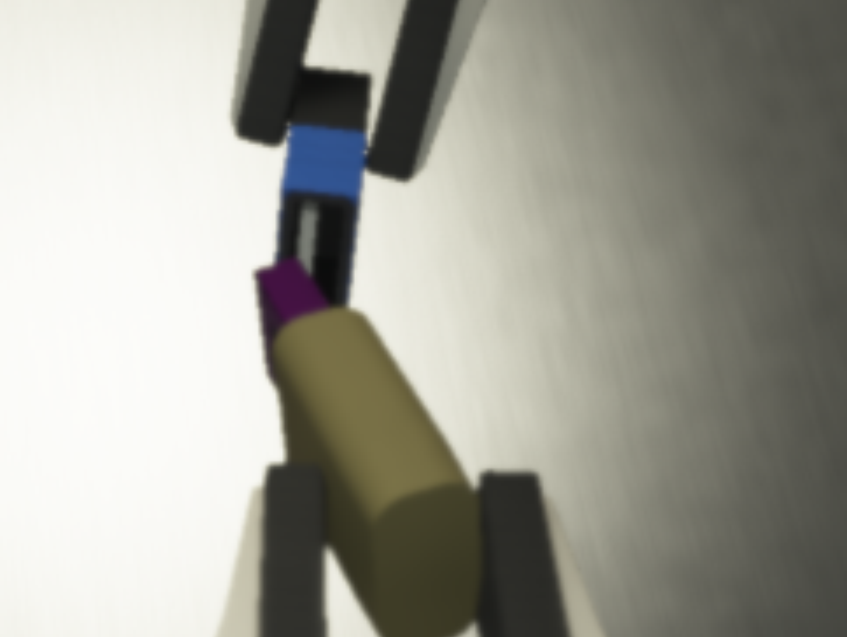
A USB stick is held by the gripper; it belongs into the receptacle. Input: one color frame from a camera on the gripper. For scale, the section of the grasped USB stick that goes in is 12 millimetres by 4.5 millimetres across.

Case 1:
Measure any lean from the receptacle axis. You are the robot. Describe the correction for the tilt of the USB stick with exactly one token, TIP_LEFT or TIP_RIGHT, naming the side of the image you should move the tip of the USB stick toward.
TIP_RIGHT
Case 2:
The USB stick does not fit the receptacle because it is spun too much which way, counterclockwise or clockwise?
counterclockwise
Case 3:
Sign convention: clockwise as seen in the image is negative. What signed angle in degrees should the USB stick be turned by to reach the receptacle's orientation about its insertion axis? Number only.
-10.1
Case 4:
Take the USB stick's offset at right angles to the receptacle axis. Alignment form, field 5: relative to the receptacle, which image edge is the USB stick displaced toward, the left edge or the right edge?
Left edge
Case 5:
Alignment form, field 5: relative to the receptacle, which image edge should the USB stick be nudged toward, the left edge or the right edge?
Right edge
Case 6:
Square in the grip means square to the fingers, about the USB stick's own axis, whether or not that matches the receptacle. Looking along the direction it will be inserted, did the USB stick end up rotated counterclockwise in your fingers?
Yes
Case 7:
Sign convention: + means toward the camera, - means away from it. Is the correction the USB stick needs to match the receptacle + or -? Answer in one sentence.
The correction is -.
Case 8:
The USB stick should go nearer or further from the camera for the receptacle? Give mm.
Further, 0.9 mm.
